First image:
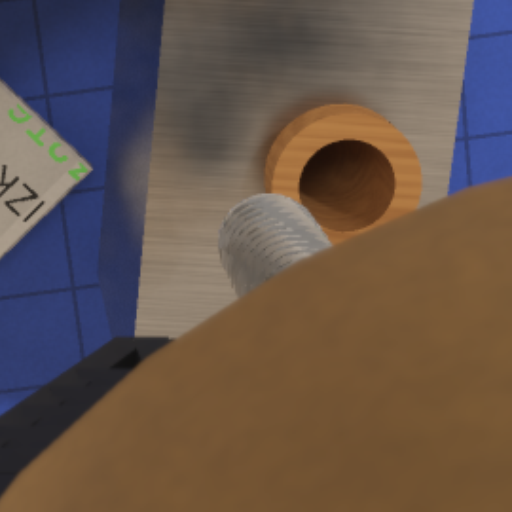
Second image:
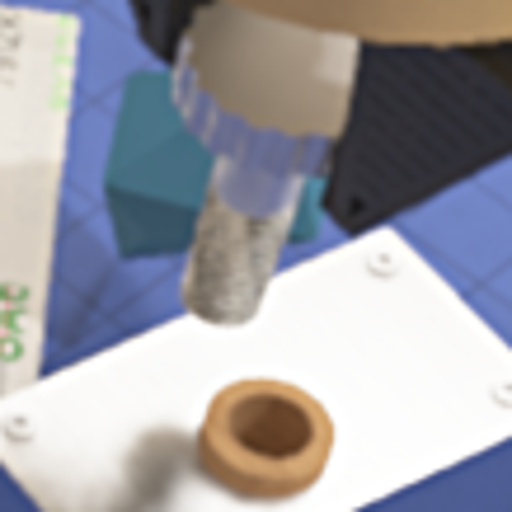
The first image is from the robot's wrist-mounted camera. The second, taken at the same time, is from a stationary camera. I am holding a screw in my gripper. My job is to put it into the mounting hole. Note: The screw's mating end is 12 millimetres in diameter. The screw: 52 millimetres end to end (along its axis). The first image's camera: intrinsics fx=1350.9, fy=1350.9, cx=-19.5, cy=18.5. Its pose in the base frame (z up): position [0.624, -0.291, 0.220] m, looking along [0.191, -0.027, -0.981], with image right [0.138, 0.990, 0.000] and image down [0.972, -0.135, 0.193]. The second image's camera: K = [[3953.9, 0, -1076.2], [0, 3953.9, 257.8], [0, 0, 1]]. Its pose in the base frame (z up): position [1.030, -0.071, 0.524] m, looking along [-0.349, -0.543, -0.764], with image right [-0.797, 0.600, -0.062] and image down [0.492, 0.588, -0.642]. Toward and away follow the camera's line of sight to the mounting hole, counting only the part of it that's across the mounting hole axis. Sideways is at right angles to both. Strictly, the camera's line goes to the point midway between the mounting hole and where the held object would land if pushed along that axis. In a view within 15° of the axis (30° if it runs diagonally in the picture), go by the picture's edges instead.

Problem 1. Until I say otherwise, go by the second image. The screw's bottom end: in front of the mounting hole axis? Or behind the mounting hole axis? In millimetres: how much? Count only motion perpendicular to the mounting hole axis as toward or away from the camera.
6.9 mm behind
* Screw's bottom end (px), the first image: [266, 239]
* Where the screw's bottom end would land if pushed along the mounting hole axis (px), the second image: [201, 368]
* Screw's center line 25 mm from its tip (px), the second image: [254, 187]
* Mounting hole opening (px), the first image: [347, 185]
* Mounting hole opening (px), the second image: [270, 426]
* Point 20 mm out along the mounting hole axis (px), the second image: [298, 340]
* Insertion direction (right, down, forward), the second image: [0.06, 0.64, 0.76]
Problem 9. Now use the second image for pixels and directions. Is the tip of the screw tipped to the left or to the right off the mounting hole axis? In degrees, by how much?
0 degrees
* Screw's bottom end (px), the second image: [221, 300]
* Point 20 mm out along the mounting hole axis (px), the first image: [393, 241]
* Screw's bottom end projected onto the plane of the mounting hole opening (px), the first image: [241, 196]
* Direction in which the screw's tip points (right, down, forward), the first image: [0.00, -0.19, 0.98]
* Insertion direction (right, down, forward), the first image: [0.00, -0.19, 0.98]
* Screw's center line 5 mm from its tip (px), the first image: [275, 255]
